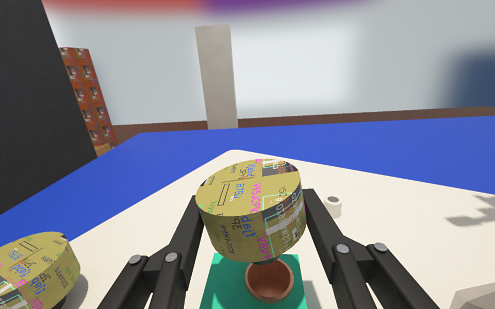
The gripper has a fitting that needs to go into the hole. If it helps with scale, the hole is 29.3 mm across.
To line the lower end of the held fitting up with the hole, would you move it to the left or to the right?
right
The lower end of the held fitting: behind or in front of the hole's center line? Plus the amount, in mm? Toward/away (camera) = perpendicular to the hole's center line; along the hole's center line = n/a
0.0 mm
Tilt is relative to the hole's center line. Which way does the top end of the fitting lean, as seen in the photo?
Left
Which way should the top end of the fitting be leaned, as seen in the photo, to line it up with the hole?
Right
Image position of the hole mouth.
(268, 275)
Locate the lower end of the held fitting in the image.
(263, 246)
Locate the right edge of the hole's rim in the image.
(290, 275)
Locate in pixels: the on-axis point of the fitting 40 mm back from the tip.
(249, 194)
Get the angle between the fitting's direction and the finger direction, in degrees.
91 degrees
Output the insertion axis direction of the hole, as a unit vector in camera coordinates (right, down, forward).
[0.06, 0.92, 0.39]
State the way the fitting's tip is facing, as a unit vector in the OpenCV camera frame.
[0.22, 0.90, 0.37]
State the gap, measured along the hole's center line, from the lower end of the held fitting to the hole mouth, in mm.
26.1 mm
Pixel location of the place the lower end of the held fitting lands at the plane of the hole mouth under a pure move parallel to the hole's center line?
(264, 275)
